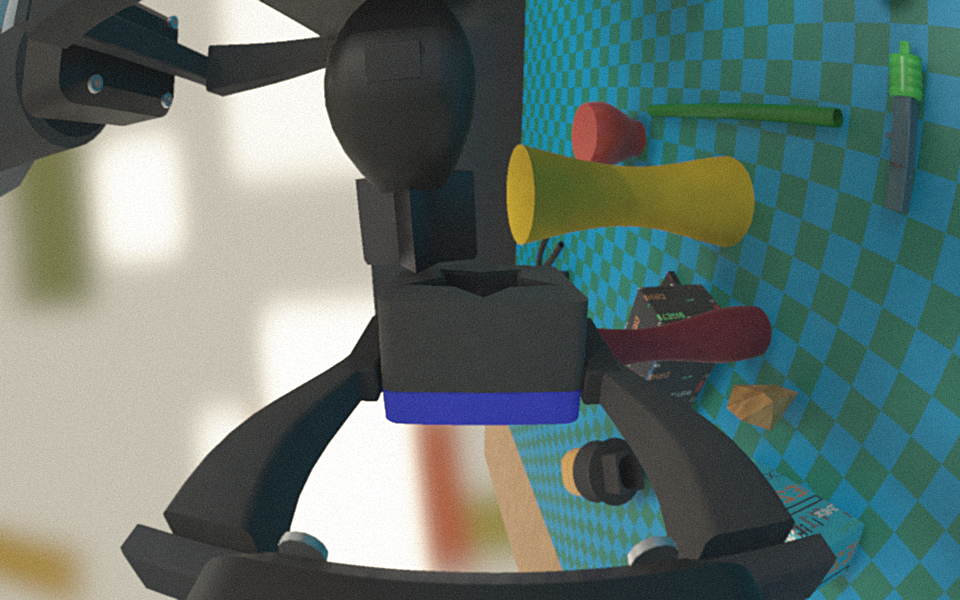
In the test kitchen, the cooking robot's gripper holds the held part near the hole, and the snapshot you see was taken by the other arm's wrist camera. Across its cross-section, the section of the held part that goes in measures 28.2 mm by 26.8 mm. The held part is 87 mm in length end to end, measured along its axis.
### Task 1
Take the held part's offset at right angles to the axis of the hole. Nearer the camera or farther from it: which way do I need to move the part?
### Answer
Nearer the camera.
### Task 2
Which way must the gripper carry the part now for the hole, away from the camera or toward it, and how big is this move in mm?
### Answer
Toward the camera, 6.2 mm.
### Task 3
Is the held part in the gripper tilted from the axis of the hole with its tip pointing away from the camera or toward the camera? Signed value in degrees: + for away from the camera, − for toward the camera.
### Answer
8
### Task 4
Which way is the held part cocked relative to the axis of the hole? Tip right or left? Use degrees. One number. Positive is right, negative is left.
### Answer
3
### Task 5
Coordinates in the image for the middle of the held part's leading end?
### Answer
(421, 256)
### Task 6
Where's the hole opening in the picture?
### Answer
(481, 279)
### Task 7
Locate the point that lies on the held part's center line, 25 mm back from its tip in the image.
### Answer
(414, 158)
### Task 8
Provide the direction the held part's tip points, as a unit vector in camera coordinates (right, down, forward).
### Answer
[0.04, 0.93, 0.36]
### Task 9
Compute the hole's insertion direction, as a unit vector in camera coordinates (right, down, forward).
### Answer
[0.00, 0.97, 0.23]
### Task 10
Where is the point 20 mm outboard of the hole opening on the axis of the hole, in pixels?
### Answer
(482, 197)
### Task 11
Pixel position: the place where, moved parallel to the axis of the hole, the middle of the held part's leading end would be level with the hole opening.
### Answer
(422, 275)
